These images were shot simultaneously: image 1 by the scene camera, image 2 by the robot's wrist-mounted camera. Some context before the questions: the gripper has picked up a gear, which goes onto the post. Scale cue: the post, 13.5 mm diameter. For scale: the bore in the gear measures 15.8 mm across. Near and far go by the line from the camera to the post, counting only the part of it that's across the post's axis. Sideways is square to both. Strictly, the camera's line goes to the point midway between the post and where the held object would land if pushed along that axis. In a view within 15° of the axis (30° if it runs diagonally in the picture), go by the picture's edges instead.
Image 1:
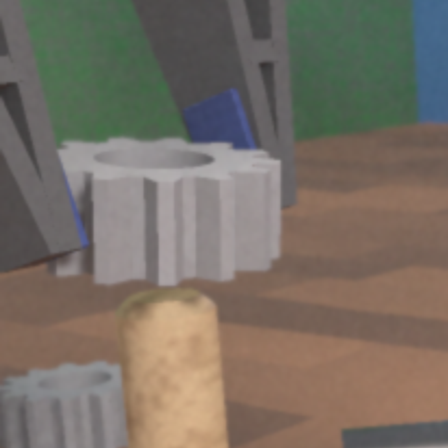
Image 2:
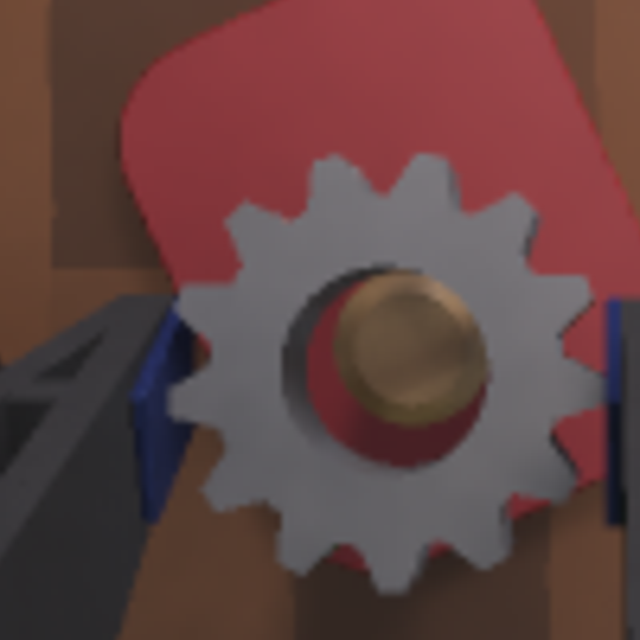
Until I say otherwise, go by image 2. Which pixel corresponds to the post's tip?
(410, 349)

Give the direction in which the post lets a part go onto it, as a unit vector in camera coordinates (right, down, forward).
[-0.05, -0.02, 1.00]

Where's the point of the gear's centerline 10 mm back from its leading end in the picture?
(389, 371)

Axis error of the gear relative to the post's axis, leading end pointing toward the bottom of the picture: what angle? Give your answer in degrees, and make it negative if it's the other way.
5.6

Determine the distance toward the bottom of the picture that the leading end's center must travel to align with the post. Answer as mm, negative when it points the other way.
-1.1

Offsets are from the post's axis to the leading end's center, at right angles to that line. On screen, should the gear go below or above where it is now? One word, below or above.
above

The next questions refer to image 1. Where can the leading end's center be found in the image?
(156, 255)

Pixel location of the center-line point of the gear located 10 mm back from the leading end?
(155, 185)

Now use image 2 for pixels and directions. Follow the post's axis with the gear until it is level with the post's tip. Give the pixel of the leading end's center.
(407, 362)

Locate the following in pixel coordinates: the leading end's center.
(401, 369)

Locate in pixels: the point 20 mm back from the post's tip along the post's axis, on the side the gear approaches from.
(387, 375)

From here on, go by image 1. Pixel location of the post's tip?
(164, 295)

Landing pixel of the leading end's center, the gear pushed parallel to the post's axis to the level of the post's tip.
(160, 294)

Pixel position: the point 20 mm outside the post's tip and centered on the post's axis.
(151, 153)

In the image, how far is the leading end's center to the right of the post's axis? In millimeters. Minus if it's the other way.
-0.6

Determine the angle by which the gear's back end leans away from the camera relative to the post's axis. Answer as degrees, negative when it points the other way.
-3.9
